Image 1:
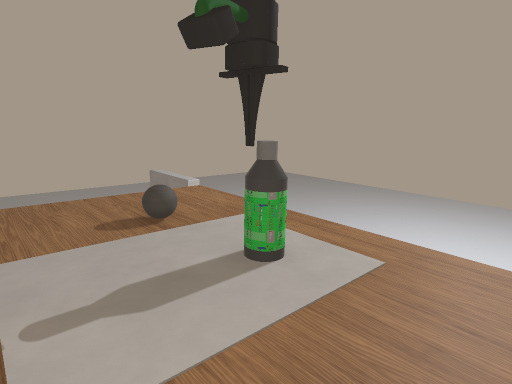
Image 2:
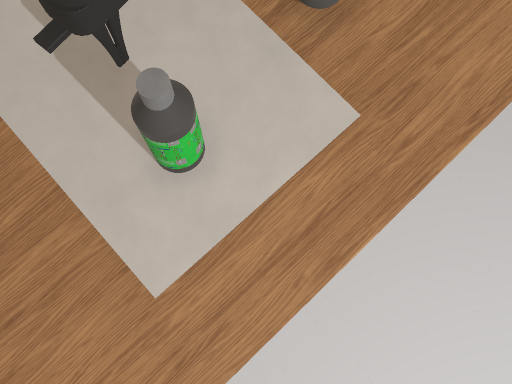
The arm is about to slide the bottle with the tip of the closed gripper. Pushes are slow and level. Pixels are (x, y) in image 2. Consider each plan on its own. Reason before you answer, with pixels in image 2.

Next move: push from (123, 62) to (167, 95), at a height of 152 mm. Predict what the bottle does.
Center of mass: (170, 126)
The push is 152 mm up, and the edge of the base is 29 mm past the center of mass.
Tipping takes table friction over about 0.2, and most tables have more.
Answer: It starts to tip over.

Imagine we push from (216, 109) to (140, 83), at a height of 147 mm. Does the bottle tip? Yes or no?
Center of mass: (170, 126)
The push is 147 mm up, and the edge of the base is 29 mm past the center of mass.
Tipping takes table friction over about 0.2, and most tables have more.
Answer: Yes
